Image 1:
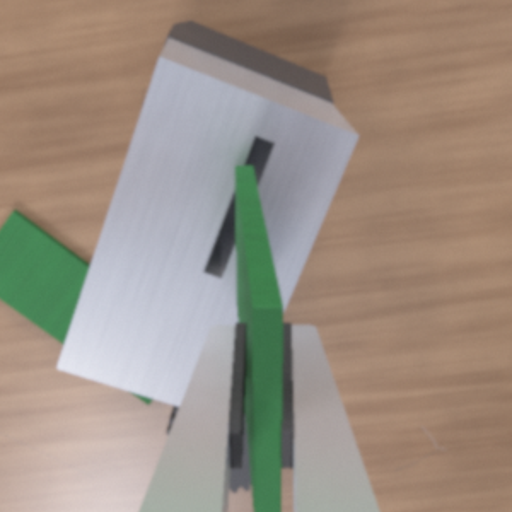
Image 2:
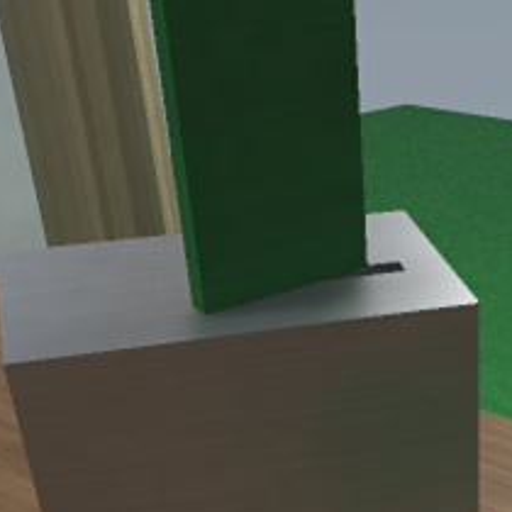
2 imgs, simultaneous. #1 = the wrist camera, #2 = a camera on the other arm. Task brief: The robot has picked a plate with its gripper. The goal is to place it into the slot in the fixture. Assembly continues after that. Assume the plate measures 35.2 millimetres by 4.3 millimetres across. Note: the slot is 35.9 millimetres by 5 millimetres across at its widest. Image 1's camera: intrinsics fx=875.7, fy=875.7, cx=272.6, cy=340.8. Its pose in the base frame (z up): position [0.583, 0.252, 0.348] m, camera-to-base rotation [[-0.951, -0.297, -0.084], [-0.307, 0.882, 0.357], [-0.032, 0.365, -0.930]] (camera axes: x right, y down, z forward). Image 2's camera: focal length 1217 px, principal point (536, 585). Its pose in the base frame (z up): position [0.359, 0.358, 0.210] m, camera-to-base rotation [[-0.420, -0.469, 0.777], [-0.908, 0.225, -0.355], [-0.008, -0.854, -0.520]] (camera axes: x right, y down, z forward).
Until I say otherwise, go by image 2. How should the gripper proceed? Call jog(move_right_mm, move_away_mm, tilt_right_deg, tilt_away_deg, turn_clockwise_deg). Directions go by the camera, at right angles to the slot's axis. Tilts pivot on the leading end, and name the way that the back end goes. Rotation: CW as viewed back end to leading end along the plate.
jog(5.2, 4.9, 0, 0, 21)
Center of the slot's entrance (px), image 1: (238, 209)
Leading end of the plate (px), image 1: (244, 237)
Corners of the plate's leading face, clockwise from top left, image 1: (234, 165), (252, 165), (253, 304), (236, 305)
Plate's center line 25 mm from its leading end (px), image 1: (248, 270)
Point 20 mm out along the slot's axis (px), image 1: (240, 233)
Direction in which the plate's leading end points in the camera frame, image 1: [-0.07, -0.39, 0.92]
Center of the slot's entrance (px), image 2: (310, 276)
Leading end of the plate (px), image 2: (283, 287)
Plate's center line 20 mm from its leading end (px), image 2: (273, 179)
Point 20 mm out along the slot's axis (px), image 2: (301, 171)
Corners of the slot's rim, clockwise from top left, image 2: (212, 283), (398, 261), (406, 270), (217, 293)
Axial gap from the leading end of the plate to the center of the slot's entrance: 0.03 cm
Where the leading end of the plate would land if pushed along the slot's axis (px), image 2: (283, 288)
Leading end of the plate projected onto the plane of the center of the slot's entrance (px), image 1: (244, 237)
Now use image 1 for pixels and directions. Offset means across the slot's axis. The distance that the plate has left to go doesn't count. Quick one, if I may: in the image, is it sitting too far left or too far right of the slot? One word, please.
right
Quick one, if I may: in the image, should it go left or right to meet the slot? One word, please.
left
